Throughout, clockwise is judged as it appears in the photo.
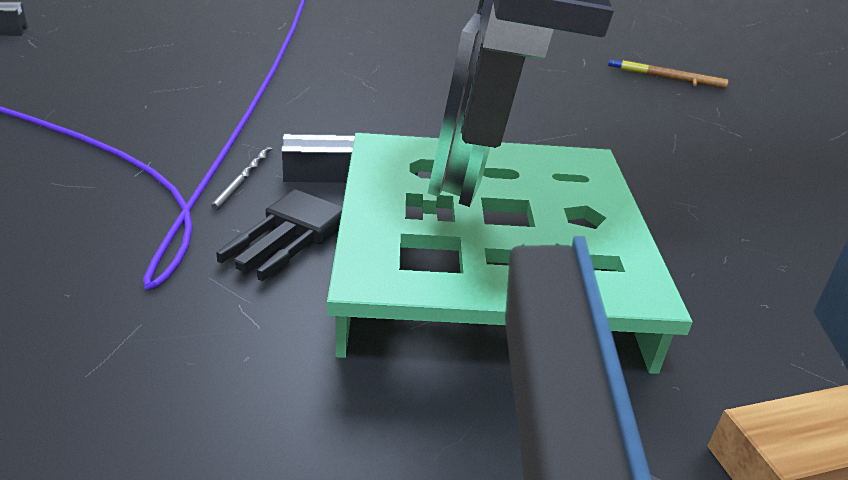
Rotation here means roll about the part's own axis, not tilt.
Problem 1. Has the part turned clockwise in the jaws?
yes
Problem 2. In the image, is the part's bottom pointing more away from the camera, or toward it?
away
